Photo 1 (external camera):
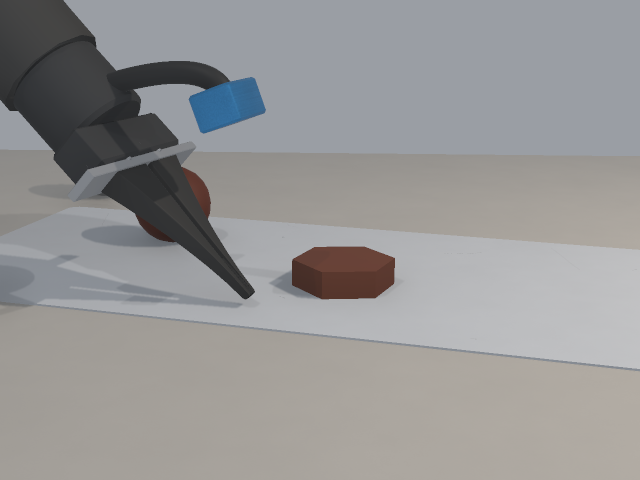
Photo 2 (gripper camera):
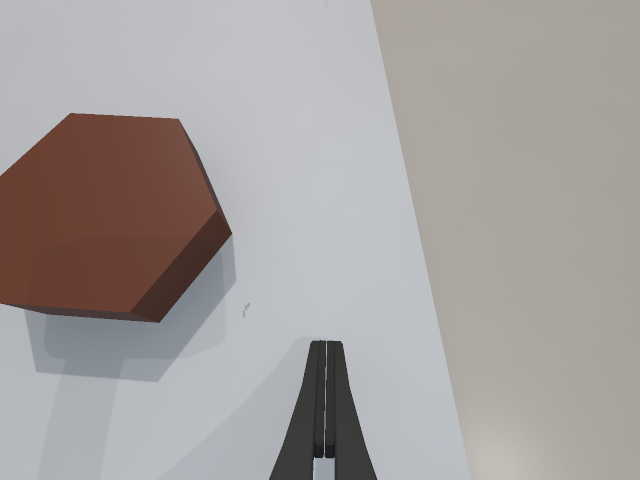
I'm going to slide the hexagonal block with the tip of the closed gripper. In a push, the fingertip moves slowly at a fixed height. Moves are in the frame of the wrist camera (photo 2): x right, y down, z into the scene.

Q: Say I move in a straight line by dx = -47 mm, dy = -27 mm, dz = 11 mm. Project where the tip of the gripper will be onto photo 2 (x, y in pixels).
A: (169, 247)

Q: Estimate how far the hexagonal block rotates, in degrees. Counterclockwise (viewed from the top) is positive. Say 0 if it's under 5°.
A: 0
